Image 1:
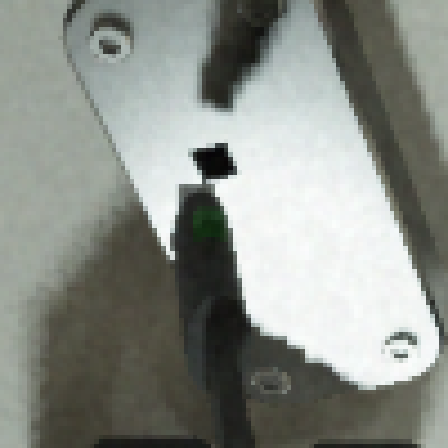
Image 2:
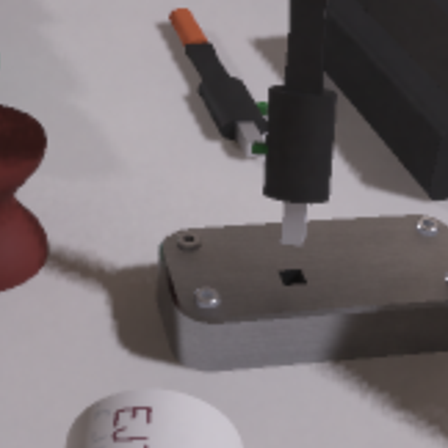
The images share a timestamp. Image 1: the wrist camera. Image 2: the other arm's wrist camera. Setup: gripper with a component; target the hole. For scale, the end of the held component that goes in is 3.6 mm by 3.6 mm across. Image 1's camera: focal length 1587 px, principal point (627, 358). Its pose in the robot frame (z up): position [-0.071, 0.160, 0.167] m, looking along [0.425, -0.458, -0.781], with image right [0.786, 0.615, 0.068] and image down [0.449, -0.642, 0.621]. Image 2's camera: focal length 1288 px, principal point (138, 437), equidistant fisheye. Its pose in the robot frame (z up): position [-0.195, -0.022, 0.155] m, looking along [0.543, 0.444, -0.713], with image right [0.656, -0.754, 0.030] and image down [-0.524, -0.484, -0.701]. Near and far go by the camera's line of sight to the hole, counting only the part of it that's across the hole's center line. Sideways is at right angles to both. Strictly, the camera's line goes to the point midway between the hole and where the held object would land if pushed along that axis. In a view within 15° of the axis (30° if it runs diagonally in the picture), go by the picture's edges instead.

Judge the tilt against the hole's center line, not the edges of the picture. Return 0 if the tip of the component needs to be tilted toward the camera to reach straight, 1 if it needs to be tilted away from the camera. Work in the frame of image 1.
0

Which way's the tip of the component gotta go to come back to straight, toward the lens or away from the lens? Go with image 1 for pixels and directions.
Toward
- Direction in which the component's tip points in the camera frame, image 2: [-0.01, 0.84, 0.54]
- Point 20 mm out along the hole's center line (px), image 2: (305, 182)

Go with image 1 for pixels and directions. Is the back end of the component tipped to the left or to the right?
right

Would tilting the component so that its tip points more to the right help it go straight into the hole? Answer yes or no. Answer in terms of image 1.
yes
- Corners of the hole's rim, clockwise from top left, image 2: (277, 270), (300, 269), (307, 283), (283, 285)
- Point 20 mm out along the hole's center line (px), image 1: (186, 271)
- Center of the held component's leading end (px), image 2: (293, 241)
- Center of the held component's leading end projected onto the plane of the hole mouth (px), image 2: (287, 279)
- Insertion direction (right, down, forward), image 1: [-0.07, -0.62, 0.78]
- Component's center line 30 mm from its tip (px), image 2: (304, 71)

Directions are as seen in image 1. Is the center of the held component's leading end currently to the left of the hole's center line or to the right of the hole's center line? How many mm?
Left, 1.0 mm

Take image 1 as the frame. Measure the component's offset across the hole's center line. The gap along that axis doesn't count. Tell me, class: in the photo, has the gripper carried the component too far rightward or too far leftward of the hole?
It has carried it too far leftward.
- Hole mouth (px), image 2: (292, 277)
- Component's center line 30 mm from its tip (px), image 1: (222, 368)
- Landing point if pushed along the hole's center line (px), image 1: (206, 156)
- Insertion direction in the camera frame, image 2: [-0.03, 0.70, 0.71]
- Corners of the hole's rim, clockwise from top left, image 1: (188, 151), (226, 142), (240, 174), (203, 183)

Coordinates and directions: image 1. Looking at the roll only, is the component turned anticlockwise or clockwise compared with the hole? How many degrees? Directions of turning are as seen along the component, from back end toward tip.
Hard to tell from this view: somewhere between 40° clockwise and 8° clockwise. A closer look or another angle would help.
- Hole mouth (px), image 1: (214, 163)
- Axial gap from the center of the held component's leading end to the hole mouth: 8.4 mm
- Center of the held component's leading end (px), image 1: (195, 199)
